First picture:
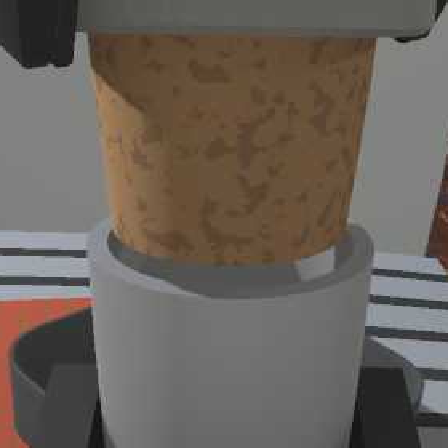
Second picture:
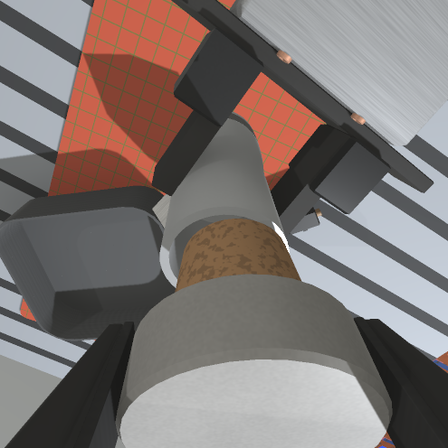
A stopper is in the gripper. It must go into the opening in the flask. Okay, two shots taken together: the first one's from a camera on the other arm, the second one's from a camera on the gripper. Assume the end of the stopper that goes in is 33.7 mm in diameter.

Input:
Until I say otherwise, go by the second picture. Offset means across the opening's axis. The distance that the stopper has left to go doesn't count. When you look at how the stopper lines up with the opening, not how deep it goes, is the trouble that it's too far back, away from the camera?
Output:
No

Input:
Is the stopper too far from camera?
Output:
No

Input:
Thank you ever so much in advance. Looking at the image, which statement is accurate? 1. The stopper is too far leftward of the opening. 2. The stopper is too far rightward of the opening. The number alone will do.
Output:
2
